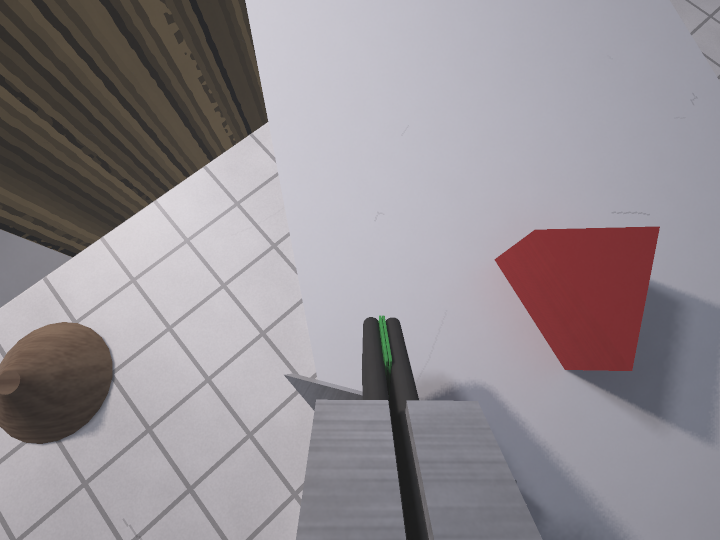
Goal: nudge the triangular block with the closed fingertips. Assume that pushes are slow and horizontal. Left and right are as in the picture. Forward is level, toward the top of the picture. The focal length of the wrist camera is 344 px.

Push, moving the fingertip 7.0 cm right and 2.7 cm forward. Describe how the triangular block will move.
It slides, and turns clockwise by about 30° (seen from above).
